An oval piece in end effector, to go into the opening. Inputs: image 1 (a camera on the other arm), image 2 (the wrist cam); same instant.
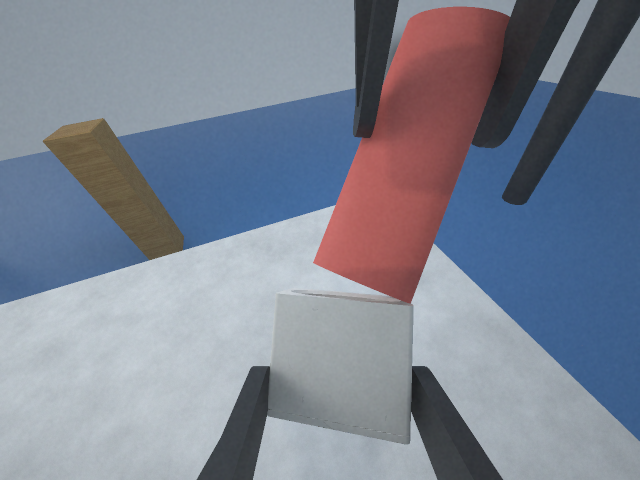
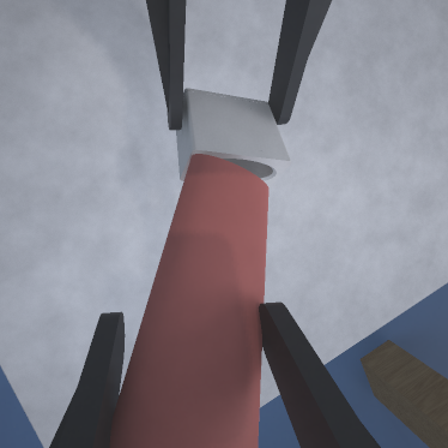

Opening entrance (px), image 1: (343, 295)
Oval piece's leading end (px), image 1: (358, 281)
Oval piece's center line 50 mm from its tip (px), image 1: (417, 127)
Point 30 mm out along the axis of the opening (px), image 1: (348, 202)
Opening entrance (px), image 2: (234, 171)
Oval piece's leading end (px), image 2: (230, 173)
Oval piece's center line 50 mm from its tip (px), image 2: (205, 327)
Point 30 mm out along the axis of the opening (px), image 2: (252, 247)
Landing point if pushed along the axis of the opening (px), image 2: (228, 163)
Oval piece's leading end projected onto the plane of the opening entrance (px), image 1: (357, 298)
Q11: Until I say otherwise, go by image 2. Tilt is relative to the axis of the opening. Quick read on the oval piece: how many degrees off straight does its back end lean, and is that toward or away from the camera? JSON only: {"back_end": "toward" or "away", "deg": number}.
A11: {"back_end": "toward", "deg": 9}
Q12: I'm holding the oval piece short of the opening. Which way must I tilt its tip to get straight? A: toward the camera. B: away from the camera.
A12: A
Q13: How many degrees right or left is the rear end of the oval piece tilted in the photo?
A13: 16° left.
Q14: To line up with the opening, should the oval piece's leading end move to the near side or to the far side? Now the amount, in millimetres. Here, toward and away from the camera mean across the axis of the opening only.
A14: Far side, 6.1 mm
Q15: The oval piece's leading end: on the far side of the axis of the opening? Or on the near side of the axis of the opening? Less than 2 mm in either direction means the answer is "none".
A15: Near side
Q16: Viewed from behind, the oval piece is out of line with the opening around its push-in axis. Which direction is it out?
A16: Clockwise
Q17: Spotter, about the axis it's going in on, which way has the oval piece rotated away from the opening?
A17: Clockwise
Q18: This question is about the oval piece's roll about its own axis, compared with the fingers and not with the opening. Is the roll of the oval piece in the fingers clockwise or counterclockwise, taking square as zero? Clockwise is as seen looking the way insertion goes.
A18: Clockwise
